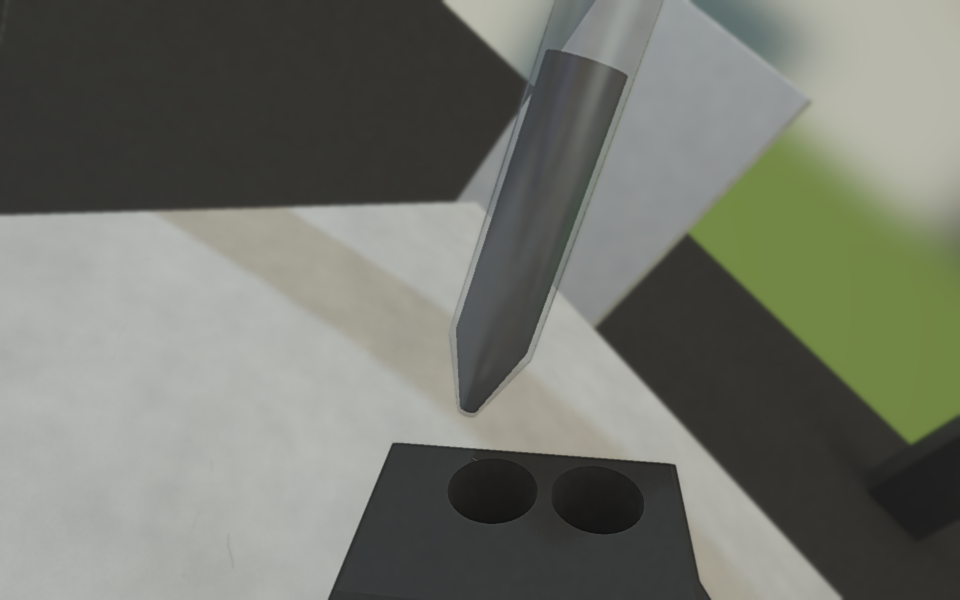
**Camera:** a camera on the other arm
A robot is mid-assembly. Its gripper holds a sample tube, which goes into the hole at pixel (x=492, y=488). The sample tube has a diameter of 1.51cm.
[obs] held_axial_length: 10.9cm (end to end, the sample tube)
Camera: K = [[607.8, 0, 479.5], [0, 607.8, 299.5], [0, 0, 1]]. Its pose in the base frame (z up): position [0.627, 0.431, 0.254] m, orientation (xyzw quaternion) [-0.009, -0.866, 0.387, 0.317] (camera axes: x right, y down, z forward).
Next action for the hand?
Swing the sample tube's back end 19 degrees left and 9 degrees closer to the camera, pivoting on its tip. Move the sample tube 4.1 mm right and 6.5 mm closer to the camera. Then guide it straight in.
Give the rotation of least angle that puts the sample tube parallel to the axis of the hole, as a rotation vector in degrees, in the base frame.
[0, 20, 8]
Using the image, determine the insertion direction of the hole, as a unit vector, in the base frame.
[-0.47, 0.33, -0.81]
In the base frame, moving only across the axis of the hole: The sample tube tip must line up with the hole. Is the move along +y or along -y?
+y
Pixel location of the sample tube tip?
(466, 412)
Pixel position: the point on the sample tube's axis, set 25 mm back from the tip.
(511, 282)
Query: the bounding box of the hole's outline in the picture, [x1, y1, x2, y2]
[447, 458, 537, 523]
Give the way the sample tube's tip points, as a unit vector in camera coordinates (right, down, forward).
[-0.30, 0.91, 0.29]
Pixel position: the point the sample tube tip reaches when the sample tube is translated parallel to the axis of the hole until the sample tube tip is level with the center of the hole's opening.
(469, 464)
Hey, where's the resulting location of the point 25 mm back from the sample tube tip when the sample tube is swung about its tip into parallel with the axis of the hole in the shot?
(461, 284)
